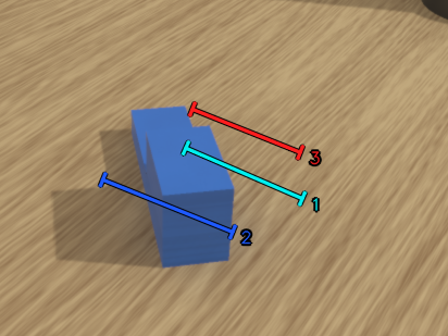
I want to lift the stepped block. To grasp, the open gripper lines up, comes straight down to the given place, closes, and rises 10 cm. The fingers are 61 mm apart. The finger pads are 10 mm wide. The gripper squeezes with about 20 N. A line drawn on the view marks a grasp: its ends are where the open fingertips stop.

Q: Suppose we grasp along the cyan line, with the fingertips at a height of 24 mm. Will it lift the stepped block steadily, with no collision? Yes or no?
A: No
